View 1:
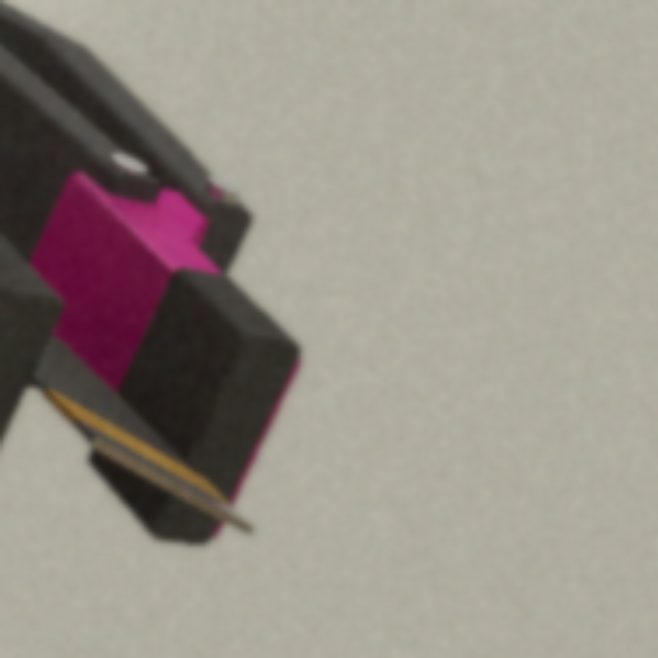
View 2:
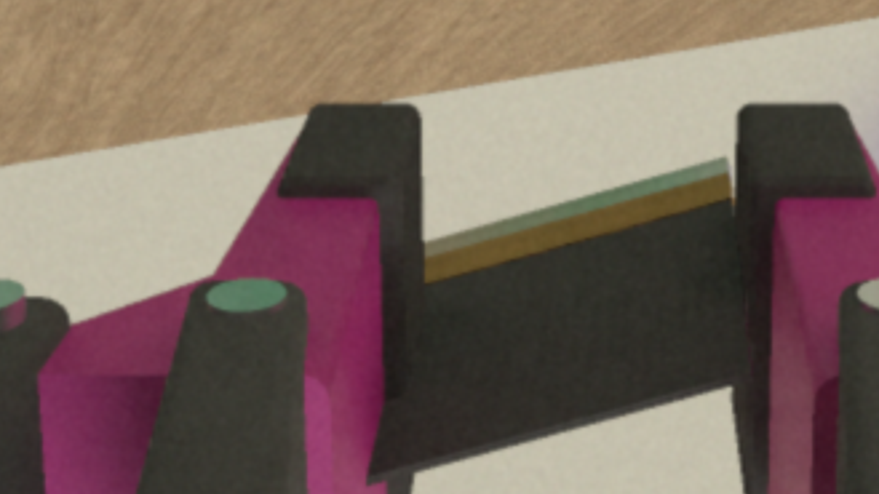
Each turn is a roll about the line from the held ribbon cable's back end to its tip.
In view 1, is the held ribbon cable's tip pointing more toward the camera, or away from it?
toward
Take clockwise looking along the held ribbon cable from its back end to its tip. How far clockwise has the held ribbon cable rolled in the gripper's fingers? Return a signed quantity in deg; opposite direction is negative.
-17
